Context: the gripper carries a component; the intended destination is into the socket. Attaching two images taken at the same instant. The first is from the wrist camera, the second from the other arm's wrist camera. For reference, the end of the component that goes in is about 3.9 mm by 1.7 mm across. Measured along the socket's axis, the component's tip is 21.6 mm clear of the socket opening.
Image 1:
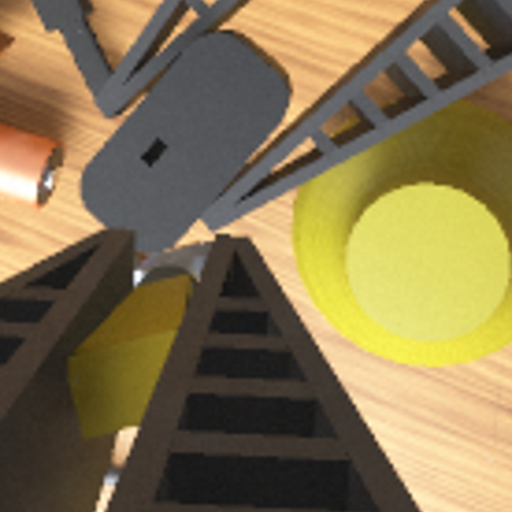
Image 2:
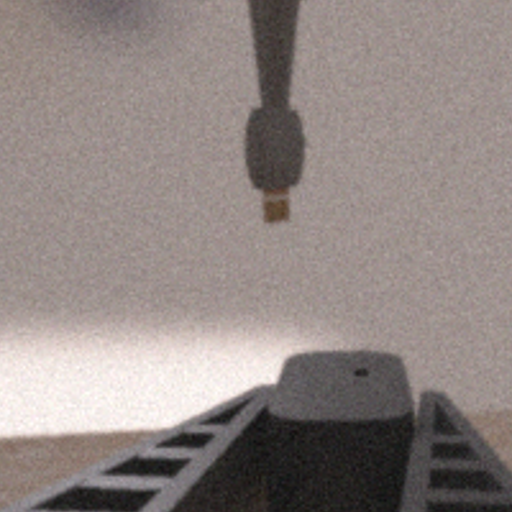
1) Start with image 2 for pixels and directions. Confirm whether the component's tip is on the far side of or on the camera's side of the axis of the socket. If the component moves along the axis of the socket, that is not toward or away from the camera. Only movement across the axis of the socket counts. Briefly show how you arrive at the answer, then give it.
Tip at (276, 221), socket at (361, 372)
Gap along the axis ≈ 21.6 mm
Pushed straight in, it lands at (277, 368)
Its miss has a component of 5.8 px away from the camera
Scale that way ≈ 1.74 px/mm
Offset = 5.8 / 1.74 = 3.3 mm
Final answer: far side
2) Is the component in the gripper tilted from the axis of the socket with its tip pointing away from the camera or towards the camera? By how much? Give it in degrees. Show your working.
If it were straight, the component would be seen about 86° from end-on
It's seen about 81° from end-on
Its tail end leans 86 - 81 = 5° towards the camera, so its tip points away from the camera
Final answer: away, 5°
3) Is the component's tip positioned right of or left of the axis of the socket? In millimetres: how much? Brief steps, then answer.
Tip at (276, 221), socket at (361, 372)
Gap along the axis ≈ 21.6 mm
Pushed straight in, it lands at (277, 368)
Its miss has a component of 84.8 px left
Scale that way ≈ 6.9 px/mm
Offset = 84.8 / 6.9 = 12.3 mm
Final answer: left, 12.3 mm
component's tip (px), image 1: (187, 250)
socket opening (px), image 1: (154, 152)
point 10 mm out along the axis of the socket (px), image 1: (143, 161)
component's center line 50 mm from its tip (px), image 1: (149, 342)
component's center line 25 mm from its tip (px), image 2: (274, 40)
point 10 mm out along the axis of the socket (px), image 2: (362, 305)
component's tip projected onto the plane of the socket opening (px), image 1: (204, 217)
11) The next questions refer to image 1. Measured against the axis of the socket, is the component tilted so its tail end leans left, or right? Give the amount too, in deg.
right, 3°
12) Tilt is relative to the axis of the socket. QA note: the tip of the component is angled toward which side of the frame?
Left
